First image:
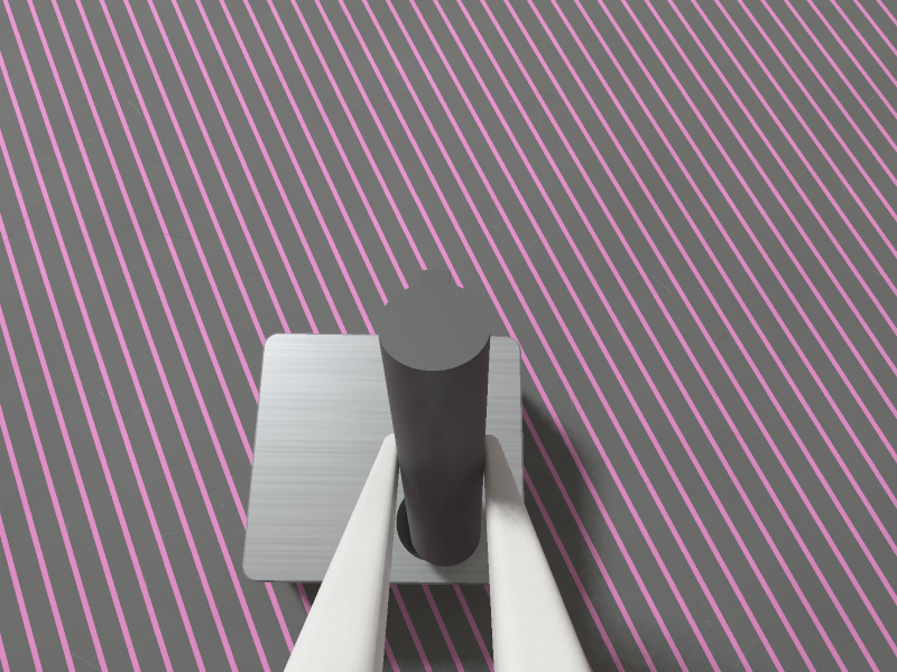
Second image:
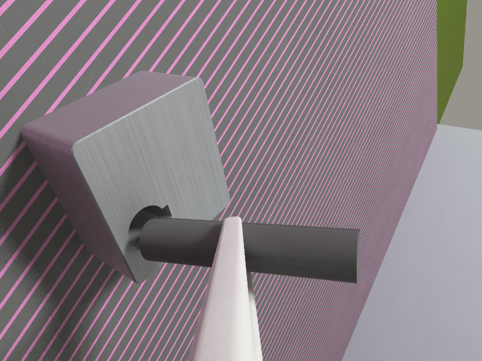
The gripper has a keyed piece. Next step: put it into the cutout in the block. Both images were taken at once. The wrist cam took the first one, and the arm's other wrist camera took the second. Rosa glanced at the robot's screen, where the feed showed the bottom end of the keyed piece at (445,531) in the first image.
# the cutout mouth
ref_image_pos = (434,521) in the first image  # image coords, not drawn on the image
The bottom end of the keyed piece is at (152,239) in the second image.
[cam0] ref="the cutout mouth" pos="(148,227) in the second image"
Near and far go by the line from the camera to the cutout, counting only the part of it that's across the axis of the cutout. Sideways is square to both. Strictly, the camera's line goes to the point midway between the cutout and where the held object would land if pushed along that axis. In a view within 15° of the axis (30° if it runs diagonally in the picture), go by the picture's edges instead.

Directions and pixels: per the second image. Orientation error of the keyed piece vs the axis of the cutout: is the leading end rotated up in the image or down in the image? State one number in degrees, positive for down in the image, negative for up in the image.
+19

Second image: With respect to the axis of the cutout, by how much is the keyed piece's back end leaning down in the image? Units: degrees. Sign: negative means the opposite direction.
-19

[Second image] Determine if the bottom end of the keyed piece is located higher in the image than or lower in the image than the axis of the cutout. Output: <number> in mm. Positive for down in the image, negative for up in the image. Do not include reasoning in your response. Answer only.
+4

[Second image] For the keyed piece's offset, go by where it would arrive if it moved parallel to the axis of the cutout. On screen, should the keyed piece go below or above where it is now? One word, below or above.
above

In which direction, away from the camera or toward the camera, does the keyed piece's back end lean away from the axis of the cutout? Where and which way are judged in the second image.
away

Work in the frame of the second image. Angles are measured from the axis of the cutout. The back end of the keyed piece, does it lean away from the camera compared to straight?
Yes
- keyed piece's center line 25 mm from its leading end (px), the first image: (443,490)
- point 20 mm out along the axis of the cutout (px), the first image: (434,518)
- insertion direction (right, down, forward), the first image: [-0.01, 0.29, 0.96]
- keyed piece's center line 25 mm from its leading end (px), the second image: (203,243)
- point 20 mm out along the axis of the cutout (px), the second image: (178,242)
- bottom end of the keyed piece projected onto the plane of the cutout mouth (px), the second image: (145,236)
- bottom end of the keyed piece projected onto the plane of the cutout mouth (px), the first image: (445,532)

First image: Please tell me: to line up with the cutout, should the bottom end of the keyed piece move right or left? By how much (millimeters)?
3 mm left

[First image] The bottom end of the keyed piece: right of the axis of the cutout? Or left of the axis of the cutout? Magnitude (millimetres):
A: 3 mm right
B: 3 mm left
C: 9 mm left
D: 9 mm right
A
